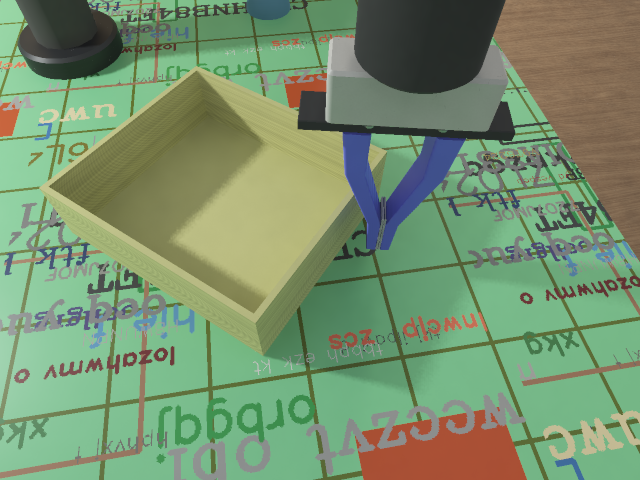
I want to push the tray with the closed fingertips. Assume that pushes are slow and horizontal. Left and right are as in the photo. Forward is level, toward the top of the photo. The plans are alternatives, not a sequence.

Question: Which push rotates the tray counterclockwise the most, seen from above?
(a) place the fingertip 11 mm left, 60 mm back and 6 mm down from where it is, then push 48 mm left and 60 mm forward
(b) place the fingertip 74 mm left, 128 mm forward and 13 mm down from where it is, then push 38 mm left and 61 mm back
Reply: (b)

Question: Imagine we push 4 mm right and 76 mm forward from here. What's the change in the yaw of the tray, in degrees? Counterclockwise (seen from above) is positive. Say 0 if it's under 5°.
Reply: 12

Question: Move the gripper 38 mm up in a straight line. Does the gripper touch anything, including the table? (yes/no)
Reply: no

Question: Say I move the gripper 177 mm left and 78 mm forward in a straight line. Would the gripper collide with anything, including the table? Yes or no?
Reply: Yes

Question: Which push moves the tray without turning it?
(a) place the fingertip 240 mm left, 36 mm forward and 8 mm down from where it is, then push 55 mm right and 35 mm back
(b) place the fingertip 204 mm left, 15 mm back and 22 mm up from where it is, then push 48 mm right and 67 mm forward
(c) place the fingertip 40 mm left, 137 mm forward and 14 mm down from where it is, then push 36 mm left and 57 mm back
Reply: (c)

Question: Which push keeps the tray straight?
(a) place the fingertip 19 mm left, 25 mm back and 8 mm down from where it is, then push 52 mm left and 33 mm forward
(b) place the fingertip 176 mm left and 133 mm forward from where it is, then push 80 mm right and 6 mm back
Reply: (a)

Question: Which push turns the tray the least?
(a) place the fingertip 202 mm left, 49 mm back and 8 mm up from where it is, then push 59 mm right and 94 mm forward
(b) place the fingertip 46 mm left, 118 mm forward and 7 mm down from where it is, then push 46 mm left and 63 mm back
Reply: (b)
